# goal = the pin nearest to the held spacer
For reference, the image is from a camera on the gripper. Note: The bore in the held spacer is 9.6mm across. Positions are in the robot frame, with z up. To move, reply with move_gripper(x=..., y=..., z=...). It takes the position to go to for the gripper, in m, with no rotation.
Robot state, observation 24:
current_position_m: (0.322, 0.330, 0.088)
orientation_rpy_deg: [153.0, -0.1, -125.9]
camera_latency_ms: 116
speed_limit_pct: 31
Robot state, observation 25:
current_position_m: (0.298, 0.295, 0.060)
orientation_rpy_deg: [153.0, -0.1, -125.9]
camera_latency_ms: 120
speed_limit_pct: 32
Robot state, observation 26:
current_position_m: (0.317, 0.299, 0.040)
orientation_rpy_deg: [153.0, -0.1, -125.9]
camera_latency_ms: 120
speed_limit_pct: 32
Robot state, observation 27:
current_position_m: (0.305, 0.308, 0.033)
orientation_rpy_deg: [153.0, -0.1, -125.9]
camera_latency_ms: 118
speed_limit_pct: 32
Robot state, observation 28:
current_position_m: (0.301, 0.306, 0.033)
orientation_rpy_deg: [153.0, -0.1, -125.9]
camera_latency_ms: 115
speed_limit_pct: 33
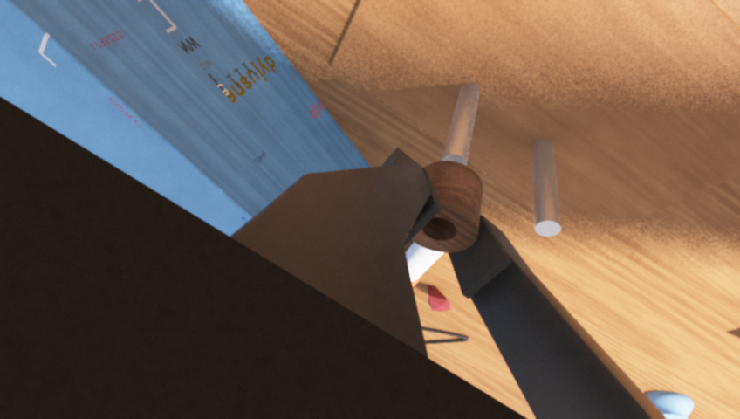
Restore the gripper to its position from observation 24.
move_gripper(x=0.322, y=0.330, z=0.088)
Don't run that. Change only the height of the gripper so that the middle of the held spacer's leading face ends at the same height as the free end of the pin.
move_gripper(x=0.301, y=0.306, z=0.022)
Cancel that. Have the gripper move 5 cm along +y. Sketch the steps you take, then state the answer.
Now at (0.301, 0.306, 0.033)
Move by (0.000, 0.050, 0.000)
x: 0.301 + 0.000 = 0.301
y: 0.306 + 0.050 = 0.356
z: 0.033 + 0.000 = 0.033
=> move_gripper(x=0.301, y=0.356, z=0.033)
